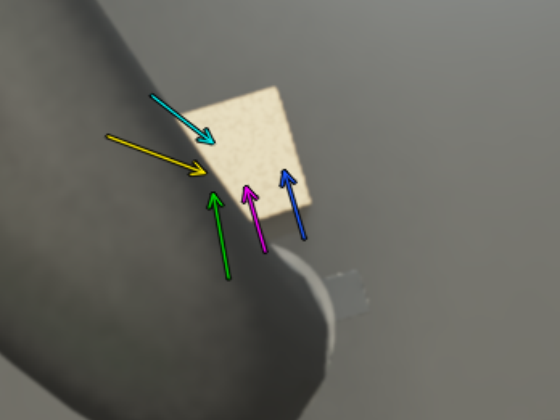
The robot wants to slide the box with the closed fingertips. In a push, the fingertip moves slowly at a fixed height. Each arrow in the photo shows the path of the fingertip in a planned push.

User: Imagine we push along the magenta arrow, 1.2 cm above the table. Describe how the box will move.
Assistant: It slides along with almost no turn.
